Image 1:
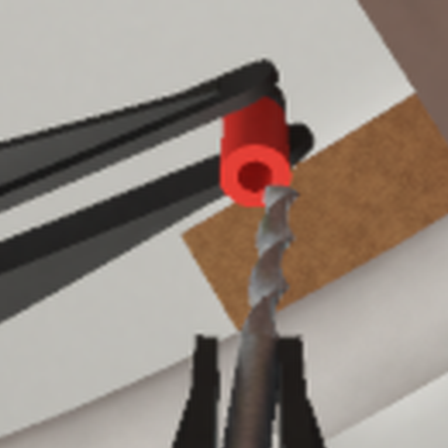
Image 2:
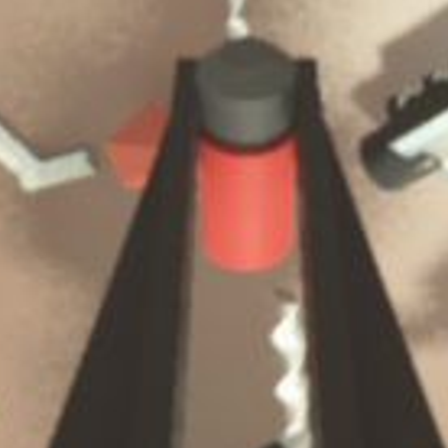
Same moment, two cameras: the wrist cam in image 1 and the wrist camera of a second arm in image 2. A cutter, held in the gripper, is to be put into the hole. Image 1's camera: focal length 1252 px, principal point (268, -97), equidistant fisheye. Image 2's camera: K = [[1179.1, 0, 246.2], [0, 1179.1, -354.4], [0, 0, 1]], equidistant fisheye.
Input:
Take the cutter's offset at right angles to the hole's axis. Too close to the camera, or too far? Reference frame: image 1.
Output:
Too close.
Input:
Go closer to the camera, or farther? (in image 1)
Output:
Farther.
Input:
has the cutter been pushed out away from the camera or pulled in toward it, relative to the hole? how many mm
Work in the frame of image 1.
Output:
pulled in toward the camera, 6.3 mm
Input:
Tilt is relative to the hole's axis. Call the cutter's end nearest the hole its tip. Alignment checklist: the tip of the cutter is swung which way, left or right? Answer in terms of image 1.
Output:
right
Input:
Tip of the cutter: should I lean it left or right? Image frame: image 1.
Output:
Left.
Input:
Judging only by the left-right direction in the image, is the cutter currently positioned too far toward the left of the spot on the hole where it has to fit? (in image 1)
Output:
No
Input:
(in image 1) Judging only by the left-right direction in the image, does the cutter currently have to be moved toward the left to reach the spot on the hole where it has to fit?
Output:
Yes
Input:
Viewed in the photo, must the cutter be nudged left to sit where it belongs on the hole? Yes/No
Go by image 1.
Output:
Yes
